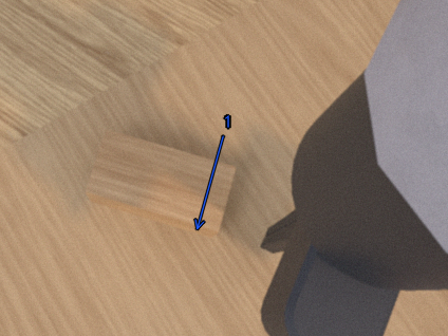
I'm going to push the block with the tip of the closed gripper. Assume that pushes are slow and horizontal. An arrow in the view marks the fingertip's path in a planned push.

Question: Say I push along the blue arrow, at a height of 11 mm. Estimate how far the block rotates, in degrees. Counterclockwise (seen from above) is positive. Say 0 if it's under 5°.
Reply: -46

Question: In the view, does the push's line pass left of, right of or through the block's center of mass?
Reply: Right of it

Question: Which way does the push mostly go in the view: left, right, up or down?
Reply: down
